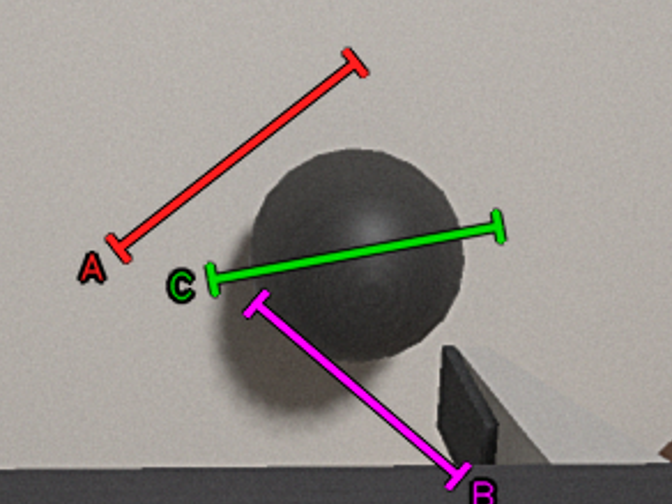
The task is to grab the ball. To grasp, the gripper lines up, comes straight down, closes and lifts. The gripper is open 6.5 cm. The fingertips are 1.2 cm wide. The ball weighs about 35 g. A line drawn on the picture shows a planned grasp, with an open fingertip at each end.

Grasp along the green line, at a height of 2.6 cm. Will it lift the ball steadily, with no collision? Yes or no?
Yes
